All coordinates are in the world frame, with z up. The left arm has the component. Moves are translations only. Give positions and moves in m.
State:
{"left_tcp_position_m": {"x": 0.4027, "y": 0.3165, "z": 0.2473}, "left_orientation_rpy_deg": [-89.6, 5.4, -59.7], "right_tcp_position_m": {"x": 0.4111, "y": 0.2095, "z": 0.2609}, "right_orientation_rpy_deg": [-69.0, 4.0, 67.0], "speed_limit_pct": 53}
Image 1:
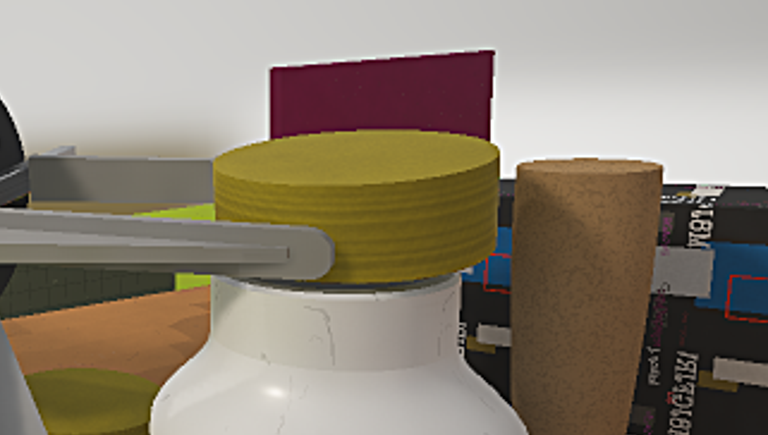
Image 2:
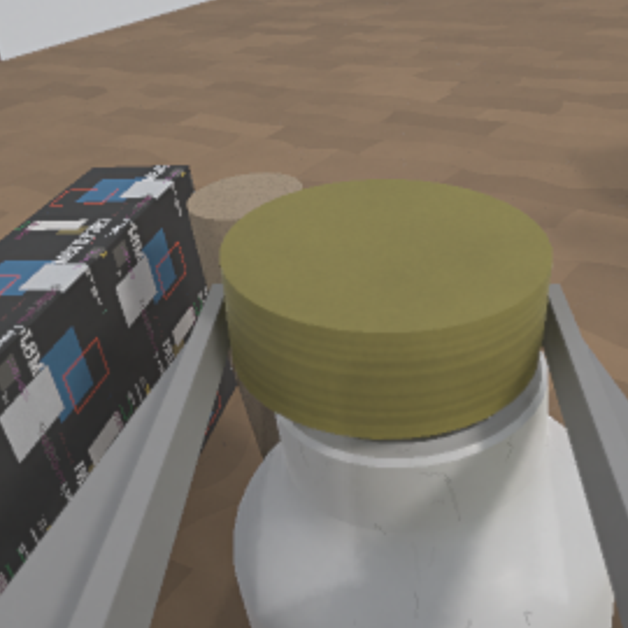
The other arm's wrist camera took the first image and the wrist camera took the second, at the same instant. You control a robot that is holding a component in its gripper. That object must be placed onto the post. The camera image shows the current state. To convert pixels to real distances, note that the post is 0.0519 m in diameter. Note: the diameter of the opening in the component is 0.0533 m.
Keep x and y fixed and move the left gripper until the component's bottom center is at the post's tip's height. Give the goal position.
{"x": 0.4027, "y": 0.3165, "z": 0.2424}
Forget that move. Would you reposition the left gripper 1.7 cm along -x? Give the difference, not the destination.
{"x": -0.0170, "y": 0.0000, "z": 0.0000}
